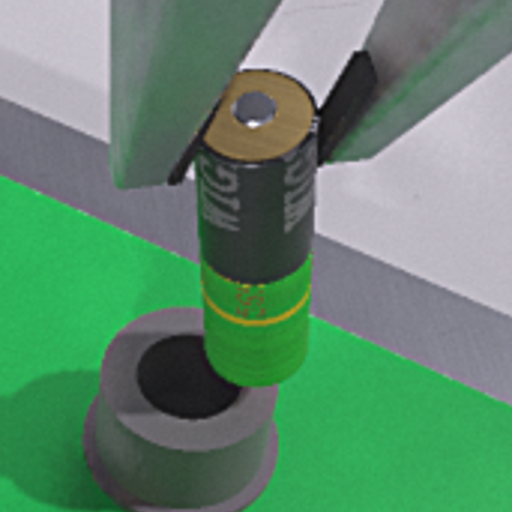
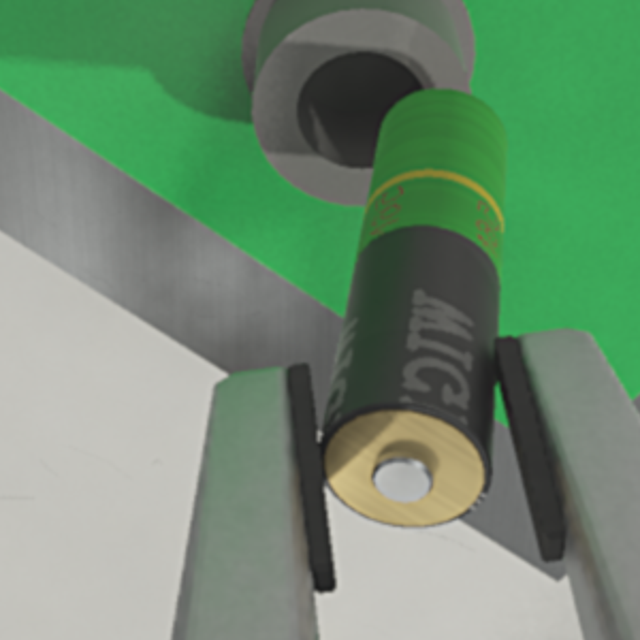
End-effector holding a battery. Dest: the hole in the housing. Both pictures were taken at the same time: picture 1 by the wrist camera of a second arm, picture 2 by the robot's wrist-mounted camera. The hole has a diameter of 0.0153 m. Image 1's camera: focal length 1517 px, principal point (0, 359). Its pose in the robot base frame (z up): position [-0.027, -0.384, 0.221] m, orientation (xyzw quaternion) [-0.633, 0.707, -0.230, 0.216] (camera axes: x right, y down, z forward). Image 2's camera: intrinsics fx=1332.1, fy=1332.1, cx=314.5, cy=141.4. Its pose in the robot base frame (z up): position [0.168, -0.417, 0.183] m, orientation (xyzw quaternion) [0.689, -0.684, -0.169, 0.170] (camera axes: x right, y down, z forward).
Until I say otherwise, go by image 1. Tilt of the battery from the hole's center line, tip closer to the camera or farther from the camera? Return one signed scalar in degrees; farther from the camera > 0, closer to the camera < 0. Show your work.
If it were straight, the battery would be seen about 38° from end-on
It's seen about 31° from end-on
Its tail end leans 38 - 31 = 7° closer to the camera, so its tip points farther from the camera
Answer: +7
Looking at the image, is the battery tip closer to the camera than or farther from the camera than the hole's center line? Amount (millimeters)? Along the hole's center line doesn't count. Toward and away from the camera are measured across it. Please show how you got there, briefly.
Image 1: tip at (256, 344), hole at (189, 376)
Image 2: tip at (443, 141), hole at (362, 111)
Let g be the gap along the axis, d the offset away from image 1's camera, and s the offset to the right in image 1
s ≈ 8.6 mm
In image 1 it looks 5.7 mm out along the axis: 0.6 g + 0.8 d - 0.03 s = 5.7
In image 2 it looks 4.0 mm out along the axis: 0.45 g - 0.82 d + 0.36 s = 4.0
Solving: g = 6.6 mm, d = 2.5 mm
Answer: 2.5 mm farther
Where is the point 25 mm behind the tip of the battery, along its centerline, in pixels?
(255, 242)
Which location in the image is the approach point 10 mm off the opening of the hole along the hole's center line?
(195, 333)
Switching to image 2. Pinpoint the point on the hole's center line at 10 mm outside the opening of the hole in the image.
(365, 152)
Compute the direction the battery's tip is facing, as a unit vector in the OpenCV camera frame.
[0.14, -0.53, 0.83]
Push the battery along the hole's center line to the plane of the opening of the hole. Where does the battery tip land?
(438, 115)
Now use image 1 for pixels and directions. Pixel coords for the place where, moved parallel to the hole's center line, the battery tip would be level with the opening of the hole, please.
(251, 372)
